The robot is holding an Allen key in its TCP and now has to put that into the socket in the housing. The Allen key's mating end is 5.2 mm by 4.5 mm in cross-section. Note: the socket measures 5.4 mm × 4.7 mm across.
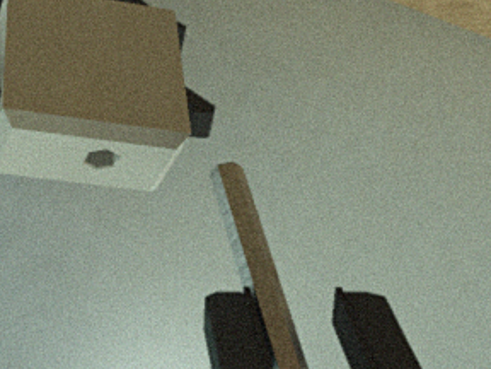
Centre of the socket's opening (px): x=101, y=159
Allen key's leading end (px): x=225, y=169
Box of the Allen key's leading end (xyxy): [209, 160, 241, 177]
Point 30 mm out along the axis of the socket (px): x=110, y=362
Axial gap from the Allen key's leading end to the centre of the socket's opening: 2.2 mm
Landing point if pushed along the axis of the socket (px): x=223, y=156
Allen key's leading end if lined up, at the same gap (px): x=102, y=172

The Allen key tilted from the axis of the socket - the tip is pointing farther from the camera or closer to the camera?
Closer

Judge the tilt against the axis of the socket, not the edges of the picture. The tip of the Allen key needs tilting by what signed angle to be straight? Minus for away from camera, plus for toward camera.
-2.7°

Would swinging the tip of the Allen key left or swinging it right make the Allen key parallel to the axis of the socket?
Right
